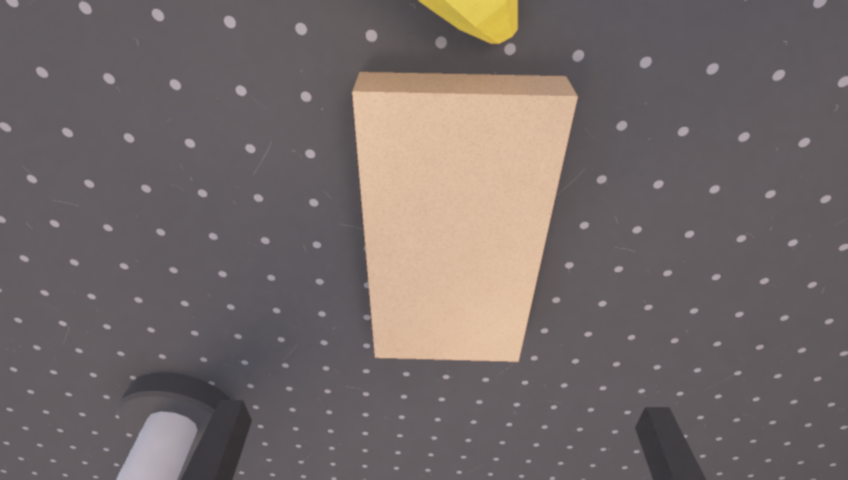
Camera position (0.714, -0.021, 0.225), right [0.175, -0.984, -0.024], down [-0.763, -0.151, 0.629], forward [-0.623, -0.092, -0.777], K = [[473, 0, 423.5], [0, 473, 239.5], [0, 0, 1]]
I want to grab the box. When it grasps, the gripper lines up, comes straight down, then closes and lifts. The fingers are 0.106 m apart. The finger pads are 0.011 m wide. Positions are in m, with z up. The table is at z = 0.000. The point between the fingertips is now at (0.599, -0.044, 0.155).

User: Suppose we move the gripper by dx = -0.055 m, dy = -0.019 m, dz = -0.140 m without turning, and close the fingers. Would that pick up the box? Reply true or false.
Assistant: true

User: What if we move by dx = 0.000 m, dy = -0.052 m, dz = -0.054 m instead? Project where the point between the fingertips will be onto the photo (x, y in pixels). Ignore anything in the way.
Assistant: (579, 297)

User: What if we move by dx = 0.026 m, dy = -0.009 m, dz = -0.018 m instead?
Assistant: (494, 304)

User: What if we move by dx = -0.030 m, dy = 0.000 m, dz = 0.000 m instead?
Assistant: (422, 465)

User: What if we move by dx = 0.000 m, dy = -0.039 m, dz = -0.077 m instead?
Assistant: (534, 251)

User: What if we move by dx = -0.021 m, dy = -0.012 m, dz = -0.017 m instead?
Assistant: (463, 405)

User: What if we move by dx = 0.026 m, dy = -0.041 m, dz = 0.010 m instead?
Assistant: (643, 414)

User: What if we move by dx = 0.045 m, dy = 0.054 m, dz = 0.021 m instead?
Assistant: (177, 344)
